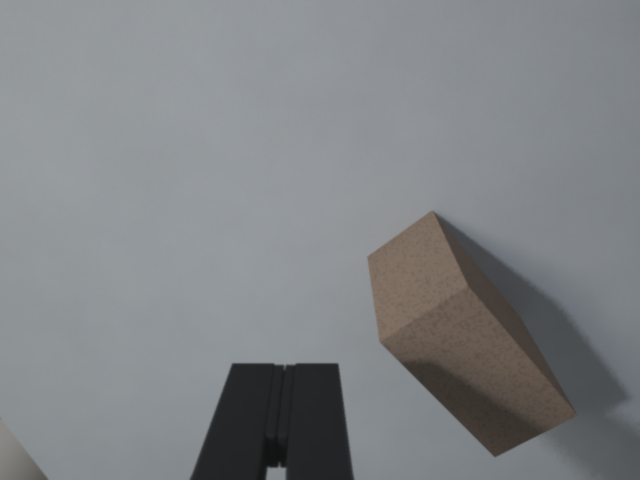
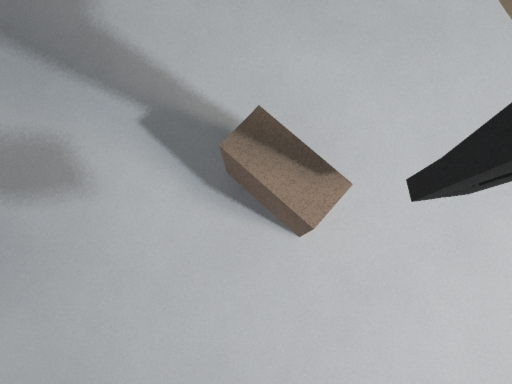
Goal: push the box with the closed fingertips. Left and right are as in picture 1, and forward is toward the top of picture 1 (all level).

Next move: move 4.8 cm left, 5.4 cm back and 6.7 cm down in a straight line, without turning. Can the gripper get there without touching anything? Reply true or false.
true
